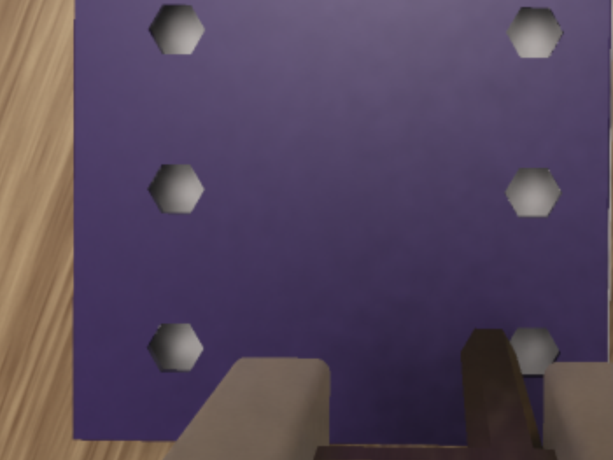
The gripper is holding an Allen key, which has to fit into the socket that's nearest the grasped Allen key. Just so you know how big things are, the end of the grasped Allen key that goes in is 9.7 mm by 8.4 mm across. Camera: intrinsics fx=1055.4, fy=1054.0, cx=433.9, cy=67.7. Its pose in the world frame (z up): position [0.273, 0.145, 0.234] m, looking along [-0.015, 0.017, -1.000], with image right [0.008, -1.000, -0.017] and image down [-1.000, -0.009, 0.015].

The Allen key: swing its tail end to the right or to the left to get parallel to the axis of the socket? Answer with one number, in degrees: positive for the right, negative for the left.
-1.0
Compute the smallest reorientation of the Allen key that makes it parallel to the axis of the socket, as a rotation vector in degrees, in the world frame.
[-1, -2, 0]
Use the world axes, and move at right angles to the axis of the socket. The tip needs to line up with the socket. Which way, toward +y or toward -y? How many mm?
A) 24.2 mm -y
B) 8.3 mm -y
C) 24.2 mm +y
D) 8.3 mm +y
B
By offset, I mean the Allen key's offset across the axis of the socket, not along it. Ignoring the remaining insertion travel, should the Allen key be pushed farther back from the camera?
Yes.
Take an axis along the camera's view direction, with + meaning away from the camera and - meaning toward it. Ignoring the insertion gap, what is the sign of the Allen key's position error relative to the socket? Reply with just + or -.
-
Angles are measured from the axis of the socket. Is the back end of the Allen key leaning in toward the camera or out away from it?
toward
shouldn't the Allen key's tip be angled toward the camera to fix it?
yes
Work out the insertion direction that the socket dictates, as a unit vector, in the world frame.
[0.00, 0.00, -1.00]
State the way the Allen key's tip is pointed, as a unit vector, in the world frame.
[-0.04, 0.01, -1.00]
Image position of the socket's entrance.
x=531, y=352
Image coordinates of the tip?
x=487, y=351
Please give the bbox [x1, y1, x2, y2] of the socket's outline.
[504, 327, 558, 377]
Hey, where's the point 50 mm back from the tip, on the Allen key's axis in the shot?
x=505, y=448
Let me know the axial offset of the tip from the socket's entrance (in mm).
8.0 mm
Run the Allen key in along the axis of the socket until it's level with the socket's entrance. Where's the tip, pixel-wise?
x=486, y=339
